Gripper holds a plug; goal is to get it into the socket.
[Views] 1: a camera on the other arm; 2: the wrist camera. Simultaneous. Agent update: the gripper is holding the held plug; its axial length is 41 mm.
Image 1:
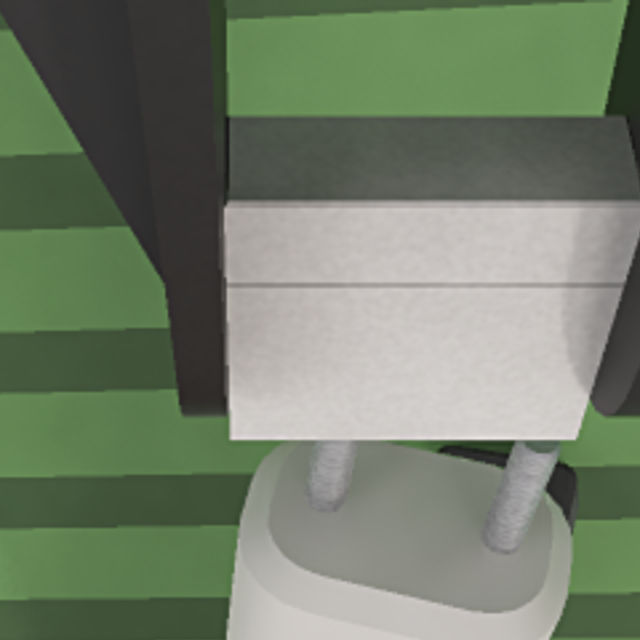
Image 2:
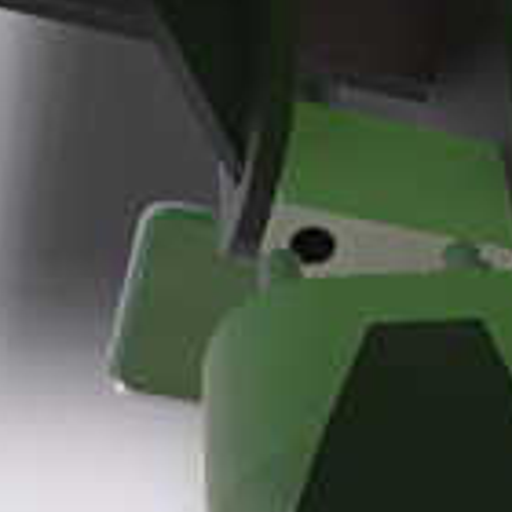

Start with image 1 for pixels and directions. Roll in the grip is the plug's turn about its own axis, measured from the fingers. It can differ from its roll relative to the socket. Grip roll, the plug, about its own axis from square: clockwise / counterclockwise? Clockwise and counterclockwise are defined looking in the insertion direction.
clockwise
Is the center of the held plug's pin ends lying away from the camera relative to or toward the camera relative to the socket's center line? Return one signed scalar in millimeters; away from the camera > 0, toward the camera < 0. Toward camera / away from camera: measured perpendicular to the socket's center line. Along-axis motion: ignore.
8.8
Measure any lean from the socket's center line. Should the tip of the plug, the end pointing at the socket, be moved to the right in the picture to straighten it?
No
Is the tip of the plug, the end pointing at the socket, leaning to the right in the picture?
Yes
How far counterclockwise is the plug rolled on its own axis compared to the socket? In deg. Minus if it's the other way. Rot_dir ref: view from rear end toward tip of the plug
13
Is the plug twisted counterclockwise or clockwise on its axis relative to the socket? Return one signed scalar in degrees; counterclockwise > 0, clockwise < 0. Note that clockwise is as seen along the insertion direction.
13
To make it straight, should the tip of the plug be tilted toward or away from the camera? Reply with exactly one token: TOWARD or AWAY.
TOWARD
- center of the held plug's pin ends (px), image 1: [442, 417]
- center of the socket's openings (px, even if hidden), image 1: [400, 396]
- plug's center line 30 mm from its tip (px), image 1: [389, 597]
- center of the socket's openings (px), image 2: [392, 261]
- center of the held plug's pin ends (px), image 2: [370, 257]
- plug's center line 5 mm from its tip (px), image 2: [376, 288]
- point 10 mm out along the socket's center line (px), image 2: [398, 316]
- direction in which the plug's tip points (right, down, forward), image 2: [-0.20, -0.47, 0.86]
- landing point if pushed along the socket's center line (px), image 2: [366, 195]
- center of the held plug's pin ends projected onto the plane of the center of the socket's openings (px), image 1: [458, 328]
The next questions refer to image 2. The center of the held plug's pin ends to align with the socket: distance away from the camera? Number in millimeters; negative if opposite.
9.4
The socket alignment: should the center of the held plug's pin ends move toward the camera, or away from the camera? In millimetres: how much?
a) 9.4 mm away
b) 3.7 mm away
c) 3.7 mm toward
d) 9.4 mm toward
a
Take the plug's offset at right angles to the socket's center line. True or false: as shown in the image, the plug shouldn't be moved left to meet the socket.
True
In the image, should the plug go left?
No
